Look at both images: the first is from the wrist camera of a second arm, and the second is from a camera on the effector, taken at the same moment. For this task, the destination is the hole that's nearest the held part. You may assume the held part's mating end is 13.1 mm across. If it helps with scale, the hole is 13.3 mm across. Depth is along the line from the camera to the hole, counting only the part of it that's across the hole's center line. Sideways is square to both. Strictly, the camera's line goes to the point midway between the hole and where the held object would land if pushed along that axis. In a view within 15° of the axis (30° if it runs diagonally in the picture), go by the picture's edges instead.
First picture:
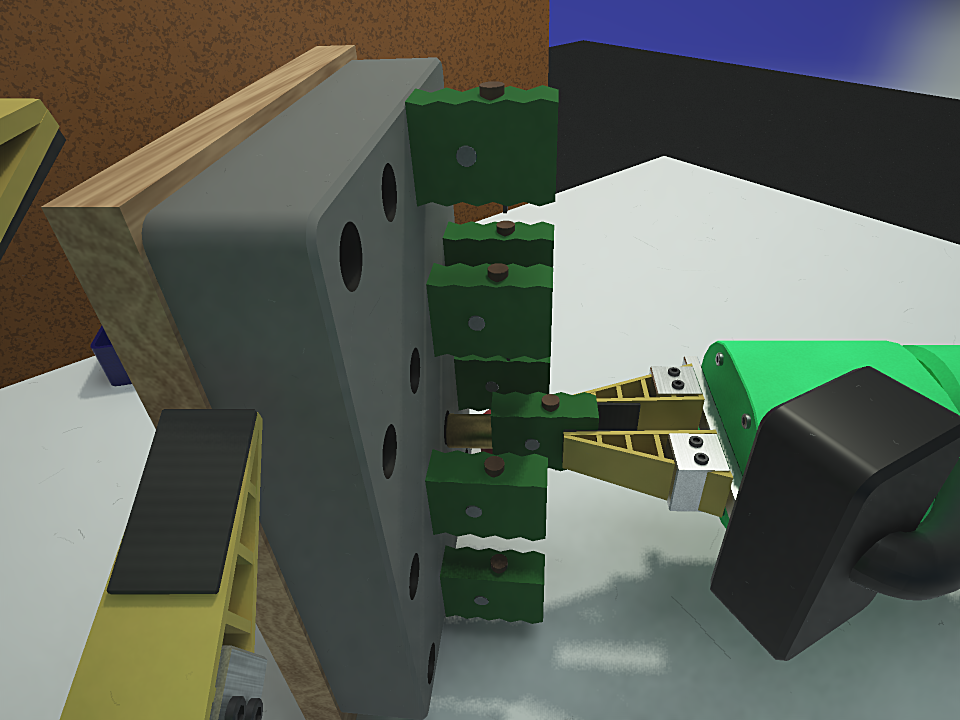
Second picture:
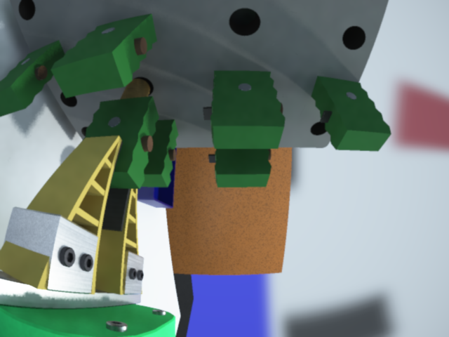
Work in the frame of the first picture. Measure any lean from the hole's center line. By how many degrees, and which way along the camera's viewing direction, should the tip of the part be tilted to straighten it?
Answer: 2° away from the camera
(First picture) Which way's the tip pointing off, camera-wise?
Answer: Toward the camera.
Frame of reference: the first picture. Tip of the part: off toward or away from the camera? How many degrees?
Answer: Toward, 2°
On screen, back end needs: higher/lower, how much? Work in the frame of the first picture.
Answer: Lower, 2°
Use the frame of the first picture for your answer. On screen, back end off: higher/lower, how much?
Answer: Higher, 2°
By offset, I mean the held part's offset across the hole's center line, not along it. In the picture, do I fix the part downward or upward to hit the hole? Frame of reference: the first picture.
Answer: Fix it upward in the picture.
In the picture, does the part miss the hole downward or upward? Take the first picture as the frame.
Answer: It misses downward in the picture.
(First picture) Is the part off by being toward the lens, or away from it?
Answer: Away from the lens, 1.1 mm.
